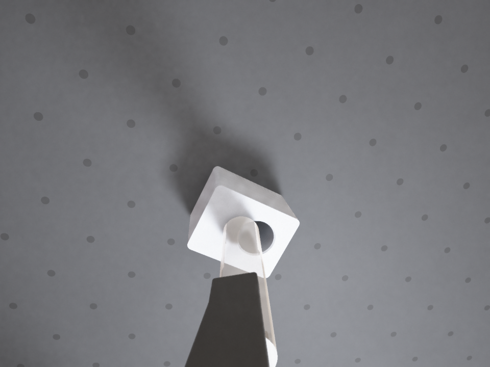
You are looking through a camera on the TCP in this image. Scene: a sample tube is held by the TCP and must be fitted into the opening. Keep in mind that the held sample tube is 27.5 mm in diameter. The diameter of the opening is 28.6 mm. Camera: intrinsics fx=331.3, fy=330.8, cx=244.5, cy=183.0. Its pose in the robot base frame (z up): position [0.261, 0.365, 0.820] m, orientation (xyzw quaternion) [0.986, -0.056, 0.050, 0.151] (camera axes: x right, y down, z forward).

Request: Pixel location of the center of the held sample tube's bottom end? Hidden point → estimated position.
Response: [241, 232]
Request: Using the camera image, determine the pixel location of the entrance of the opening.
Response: [256, 238]
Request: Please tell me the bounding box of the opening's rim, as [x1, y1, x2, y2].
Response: [238, 221, 274, 254]
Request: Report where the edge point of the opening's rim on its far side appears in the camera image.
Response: [260, 253]
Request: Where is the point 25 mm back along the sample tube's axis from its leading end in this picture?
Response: [241, 248]
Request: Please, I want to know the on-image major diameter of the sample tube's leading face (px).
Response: 32
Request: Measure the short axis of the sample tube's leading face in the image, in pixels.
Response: 29
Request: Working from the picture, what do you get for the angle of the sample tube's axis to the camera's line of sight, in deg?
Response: 26
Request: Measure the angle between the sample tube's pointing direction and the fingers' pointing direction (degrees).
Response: 0
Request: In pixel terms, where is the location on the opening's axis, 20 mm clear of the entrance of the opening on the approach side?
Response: [260, 250]
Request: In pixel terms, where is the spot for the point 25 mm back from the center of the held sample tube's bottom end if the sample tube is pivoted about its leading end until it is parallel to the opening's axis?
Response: [244, 247]
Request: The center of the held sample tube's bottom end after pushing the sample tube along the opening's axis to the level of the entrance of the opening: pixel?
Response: [240, 230]
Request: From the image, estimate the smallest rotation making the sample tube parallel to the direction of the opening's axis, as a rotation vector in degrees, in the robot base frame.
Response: [0, 5, 0]
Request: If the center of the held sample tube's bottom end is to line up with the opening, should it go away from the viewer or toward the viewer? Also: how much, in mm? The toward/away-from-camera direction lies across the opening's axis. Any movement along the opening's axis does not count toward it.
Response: 10 mm away
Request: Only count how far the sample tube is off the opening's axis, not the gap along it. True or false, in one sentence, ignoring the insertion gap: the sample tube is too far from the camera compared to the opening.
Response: False, it is not too far from the camera.
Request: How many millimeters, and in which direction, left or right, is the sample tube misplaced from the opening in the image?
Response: 10 mm, left
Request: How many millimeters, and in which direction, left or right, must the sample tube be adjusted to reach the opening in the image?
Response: 10 mm, right
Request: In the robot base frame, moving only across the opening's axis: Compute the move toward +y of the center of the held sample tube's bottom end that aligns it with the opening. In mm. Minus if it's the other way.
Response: -8
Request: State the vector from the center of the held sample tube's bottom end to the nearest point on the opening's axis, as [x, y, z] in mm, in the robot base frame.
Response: [11.6, -8.2, 0.0]
